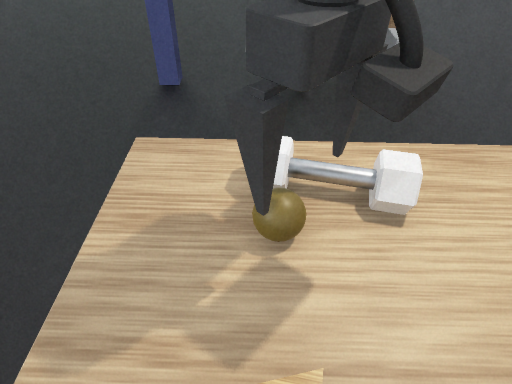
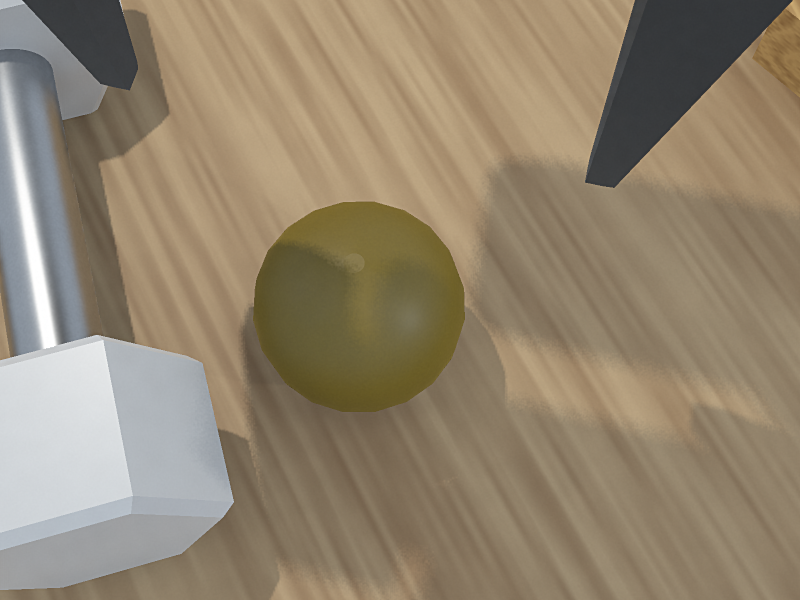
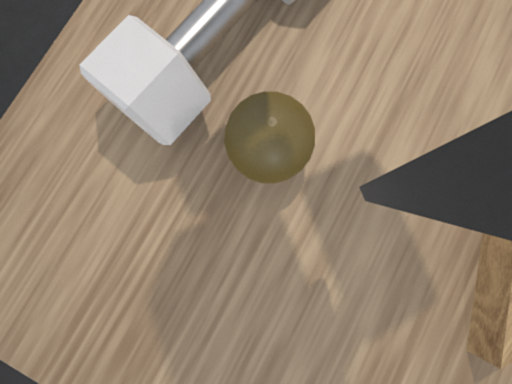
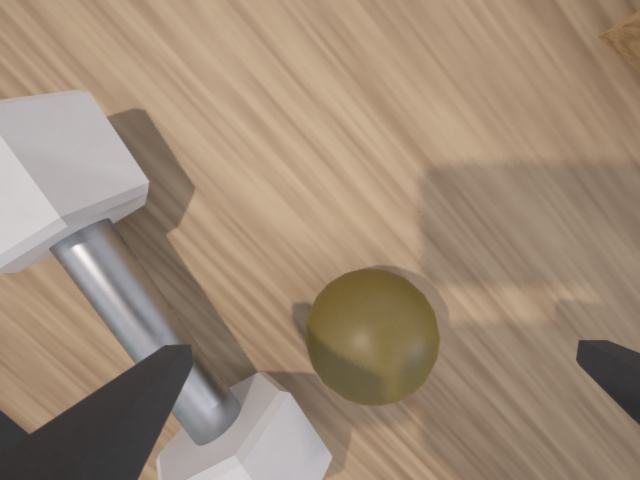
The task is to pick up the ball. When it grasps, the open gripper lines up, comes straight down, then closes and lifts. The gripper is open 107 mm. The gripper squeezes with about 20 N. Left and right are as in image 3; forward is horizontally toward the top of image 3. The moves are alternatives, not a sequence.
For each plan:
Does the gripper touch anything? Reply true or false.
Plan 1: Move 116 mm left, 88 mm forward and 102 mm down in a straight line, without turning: true
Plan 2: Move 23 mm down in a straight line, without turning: false
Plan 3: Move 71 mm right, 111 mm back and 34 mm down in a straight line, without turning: false
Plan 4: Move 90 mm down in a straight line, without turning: true
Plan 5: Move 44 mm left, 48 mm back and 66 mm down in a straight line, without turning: true
